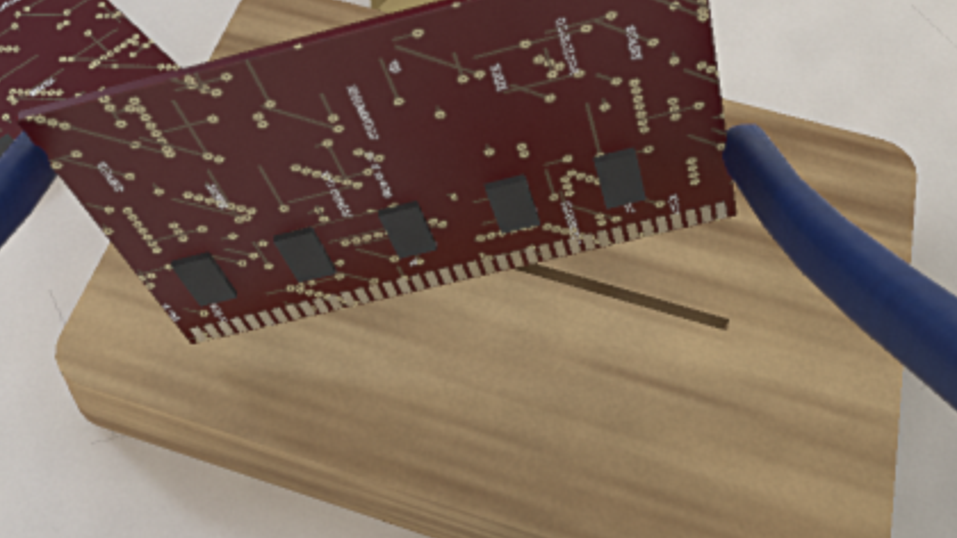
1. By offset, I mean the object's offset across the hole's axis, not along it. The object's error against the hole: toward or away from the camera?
Toward
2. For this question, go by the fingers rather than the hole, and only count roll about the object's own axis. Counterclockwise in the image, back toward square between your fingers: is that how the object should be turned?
No
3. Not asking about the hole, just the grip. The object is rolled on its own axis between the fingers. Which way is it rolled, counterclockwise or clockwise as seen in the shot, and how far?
Counterclockwise, 6°
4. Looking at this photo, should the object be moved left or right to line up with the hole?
It should be moved right.
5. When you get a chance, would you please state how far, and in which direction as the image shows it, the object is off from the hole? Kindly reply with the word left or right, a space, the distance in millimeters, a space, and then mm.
left 2.0 mm
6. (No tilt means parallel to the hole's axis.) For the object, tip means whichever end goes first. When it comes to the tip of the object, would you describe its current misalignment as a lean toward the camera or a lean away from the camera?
Toward
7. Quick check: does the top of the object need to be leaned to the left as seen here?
No.
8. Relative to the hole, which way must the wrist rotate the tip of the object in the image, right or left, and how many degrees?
Left, 17 degrees
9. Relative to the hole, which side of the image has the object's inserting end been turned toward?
Right
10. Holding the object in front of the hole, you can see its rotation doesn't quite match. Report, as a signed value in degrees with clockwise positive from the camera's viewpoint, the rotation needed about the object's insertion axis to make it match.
+24 degrees
